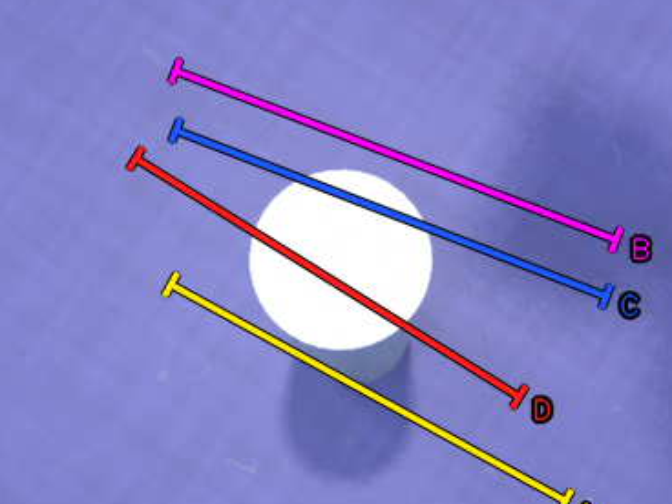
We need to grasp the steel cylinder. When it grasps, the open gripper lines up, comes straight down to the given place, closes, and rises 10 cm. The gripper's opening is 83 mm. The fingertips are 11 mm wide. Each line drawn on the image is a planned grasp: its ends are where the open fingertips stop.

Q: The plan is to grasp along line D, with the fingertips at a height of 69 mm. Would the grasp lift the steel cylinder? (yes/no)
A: yes
